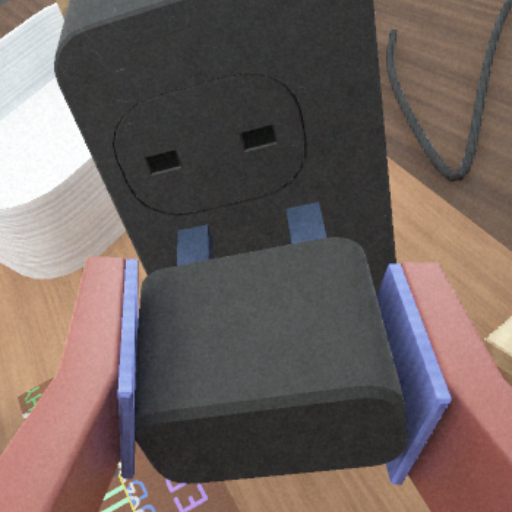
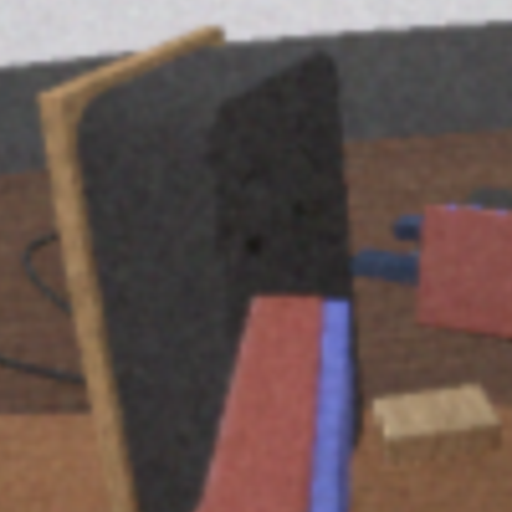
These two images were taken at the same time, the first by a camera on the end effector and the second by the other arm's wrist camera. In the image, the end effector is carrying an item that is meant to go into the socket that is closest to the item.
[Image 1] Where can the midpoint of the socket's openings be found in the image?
(210, 151)
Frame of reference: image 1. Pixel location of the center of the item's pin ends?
(248, 222)
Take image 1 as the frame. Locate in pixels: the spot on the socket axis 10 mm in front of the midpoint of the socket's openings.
(212, 178)
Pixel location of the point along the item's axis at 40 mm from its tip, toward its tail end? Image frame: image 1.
(264, 395)
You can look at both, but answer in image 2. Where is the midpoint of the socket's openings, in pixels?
(278, 227)
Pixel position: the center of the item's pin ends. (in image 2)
(377, 243)
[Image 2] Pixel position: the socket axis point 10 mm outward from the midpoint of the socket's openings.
(317, 231)
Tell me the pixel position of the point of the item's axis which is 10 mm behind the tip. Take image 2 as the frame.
(417, 248)
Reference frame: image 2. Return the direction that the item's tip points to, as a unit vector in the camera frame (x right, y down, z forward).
[-0.90, -0.15, 0.41]
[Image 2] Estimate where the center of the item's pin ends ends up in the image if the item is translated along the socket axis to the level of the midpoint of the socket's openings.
(291, 233)
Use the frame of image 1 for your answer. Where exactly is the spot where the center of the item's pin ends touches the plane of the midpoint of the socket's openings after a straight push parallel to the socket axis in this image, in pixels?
(238, 157)
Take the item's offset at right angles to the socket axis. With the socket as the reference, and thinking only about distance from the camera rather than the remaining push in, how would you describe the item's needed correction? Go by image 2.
Closer to the camera
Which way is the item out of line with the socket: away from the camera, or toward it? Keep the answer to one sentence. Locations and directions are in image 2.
It is out of line away from the camera.
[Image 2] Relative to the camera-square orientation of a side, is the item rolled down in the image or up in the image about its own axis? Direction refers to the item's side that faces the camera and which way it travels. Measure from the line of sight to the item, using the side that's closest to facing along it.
Down
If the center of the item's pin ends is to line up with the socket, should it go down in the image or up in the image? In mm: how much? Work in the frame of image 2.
Up, 1 mm
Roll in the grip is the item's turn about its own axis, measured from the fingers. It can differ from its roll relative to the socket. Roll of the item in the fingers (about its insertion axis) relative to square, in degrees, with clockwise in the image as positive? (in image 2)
-18°
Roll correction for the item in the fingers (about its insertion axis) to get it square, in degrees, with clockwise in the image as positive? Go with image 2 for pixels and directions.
18°
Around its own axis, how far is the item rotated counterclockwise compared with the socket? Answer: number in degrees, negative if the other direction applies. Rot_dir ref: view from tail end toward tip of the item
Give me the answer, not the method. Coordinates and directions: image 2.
0
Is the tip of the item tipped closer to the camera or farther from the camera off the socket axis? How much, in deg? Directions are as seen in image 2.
Farther, 2°
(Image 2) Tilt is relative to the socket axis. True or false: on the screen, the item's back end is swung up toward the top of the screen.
False
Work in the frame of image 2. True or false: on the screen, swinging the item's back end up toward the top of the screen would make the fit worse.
False
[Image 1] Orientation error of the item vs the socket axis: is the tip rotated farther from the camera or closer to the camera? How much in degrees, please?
Closer, 1°
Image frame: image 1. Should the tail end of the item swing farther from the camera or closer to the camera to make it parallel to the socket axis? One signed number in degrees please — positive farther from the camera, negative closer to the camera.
-1
